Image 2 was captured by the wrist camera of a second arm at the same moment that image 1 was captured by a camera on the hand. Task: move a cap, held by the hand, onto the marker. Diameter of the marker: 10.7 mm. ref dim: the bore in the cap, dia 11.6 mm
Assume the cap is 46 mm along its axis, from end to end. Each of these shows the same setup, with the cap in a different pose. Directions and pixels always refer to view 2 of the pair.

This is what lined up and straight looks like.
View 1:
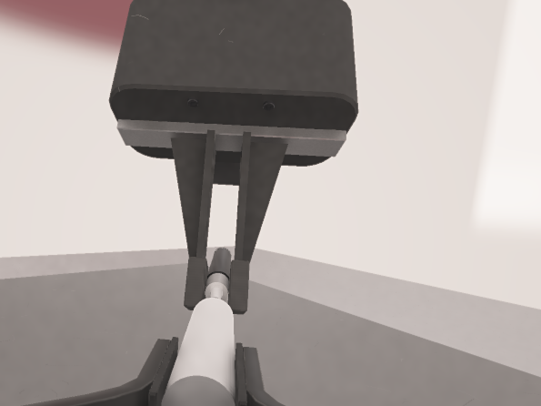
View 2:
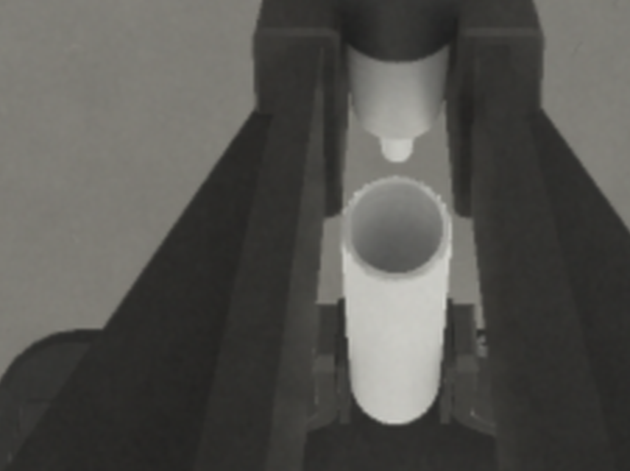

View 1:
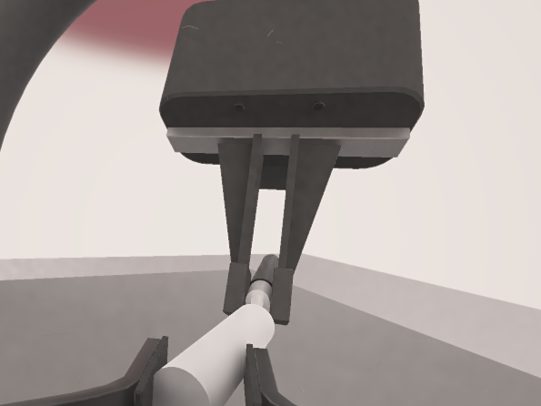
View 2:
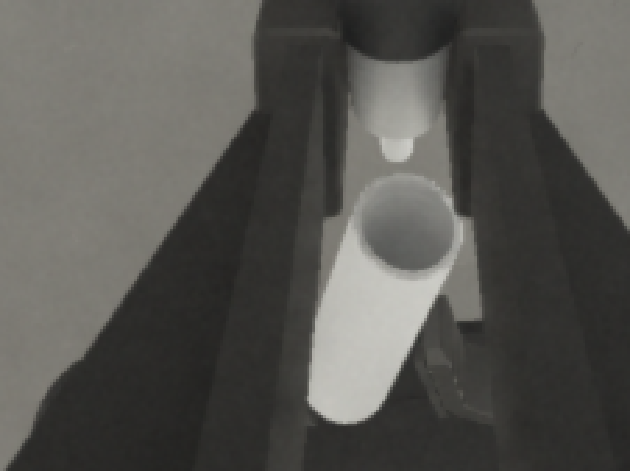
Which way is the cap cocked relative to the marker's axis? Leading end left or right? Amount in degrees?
11.2° right

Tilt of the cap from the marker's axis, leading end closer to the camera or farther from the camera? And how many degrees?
0.7° farther

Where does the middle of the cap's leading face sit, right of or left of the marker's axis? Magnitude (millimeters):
1.5 mm right

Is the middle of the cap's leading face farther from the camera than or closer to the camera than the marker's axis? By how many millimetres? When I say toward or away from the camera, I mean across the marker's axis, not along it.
0.2 mm closer

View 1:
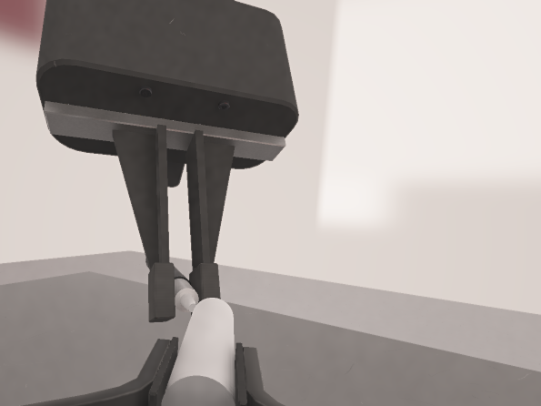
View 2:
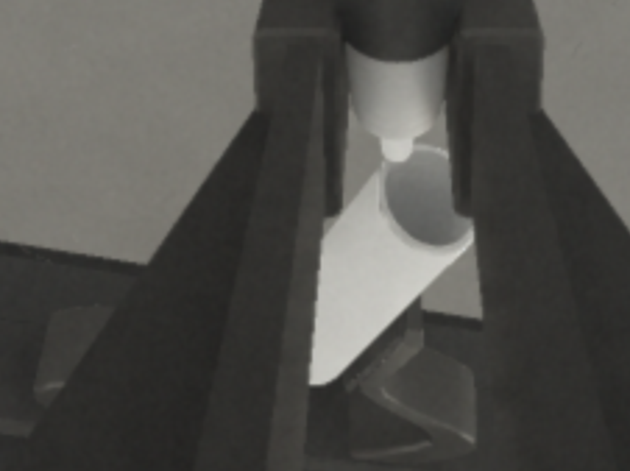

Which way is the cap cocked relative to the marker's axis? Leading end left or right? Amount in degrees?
21.3° right

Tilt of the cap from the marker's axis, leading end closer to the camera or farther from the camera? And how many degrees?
1.2° closer

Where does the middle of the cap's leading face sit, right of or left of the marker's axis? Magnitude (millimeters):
4.0 mm right

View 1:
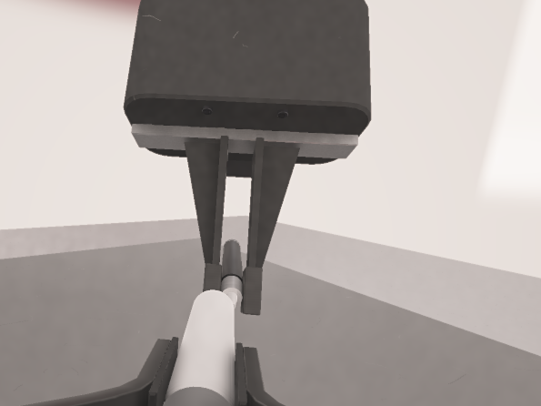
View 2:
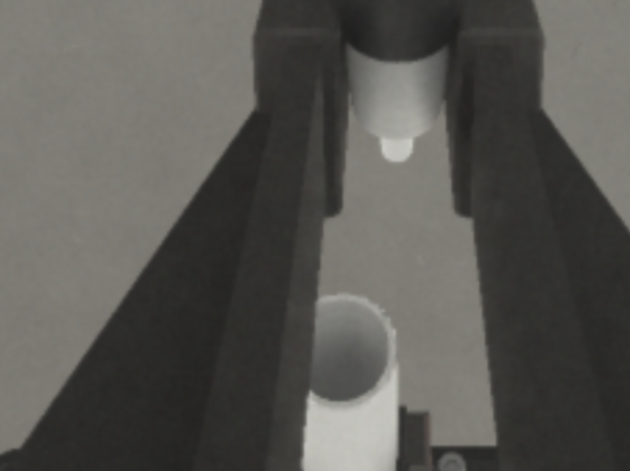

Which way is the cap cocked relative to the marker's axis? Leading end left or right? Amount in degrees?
0.0°

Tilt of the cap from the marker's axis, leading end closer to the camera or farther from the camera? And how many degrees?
0.0°

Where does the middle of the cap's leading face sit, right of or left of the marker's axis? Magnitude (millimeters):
7.1 mm left

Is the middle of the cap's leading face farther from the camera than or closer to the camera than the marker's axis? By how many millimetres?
10.5 mm closer

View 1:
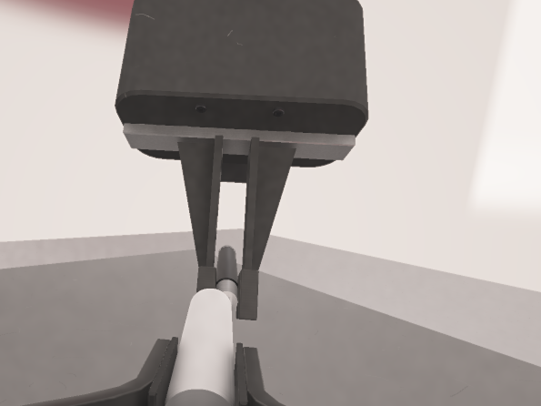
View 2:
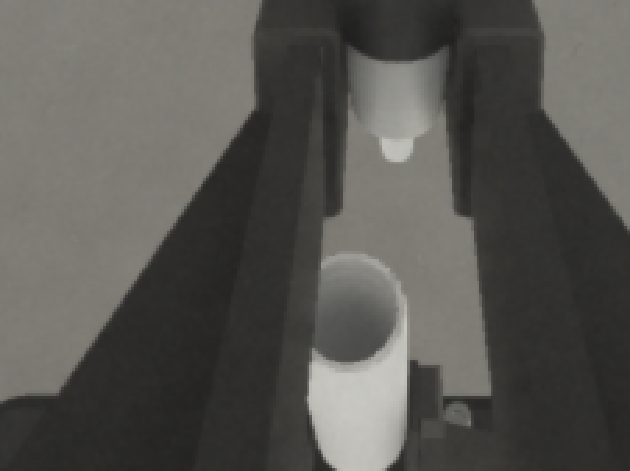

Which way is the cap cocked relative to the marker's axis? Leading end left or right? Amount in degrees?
0.9° left

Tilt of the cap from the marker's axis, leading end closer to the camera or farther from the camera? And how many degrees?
3.6° closer

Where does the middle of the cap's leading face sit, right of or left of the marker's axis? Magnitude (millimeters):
5.9 mm left

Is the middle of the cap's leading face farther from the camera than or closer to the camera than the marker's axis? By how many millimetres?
8.9 mm closer

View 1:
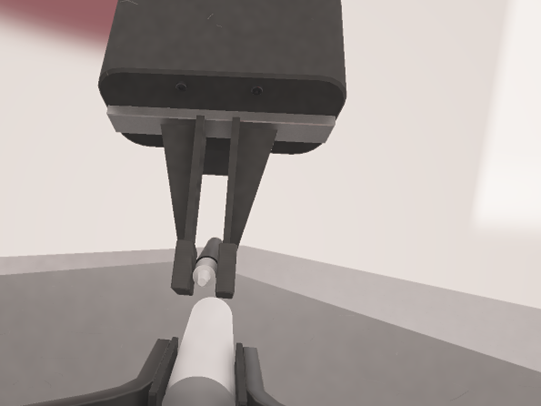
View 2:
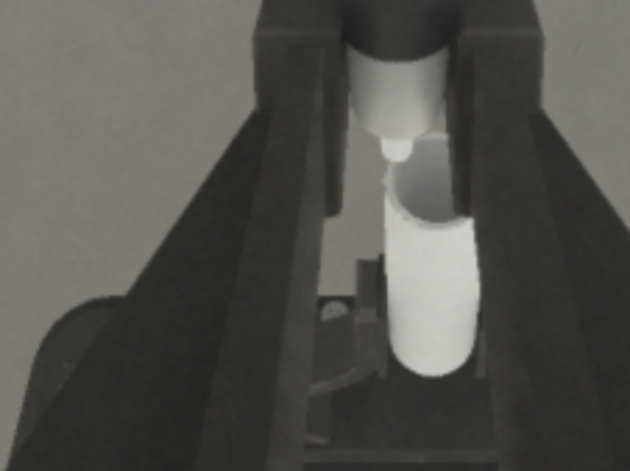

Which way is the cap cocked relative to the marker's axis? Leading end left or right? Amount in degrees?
0.6° left

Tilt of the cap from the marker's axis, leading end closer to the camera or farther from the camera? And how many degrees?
0.3° closer

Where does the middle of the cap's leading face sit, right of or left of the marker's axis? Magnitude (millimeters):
4.9 mm right

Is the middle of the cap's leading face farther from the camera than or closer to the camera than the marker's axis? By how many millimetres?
6.8 mm farther
